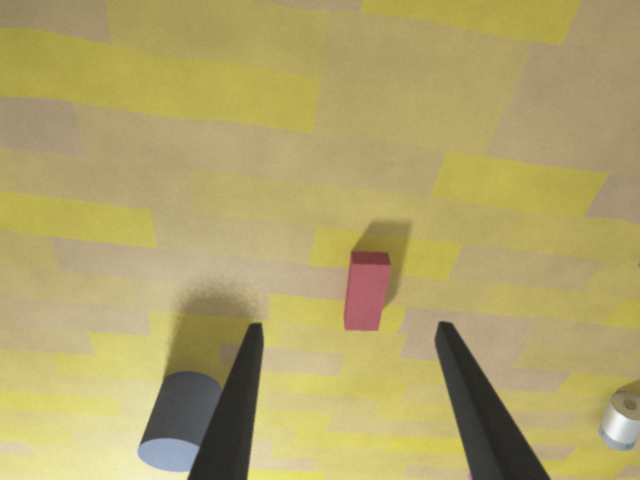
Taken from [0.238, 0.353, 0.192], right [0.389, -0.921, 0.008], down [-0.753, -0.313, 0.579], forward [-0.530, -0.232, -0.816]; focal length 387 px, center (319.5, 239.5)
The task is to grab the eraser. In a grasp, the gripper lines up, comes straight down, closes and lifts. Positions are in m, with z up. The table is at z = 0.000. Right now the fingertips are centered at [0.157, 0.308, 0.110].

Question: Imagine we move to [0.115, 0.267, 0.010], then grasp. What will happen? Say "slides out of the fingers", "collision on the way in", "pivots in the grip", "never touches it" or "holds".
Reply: holds

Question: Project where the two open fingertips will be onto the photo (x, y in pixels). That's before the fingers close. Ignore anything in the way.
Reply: [324, 263] and [413, 263]

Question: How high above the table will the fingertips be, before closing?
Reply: 0.010 m

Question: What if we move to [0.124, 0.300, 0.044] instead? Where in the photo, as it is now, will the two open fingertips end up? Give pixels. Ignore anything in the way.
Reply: [272, 274] and [380, 273]

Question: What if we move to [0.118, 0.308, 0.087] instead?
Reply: [239, 349] and [371, 348]
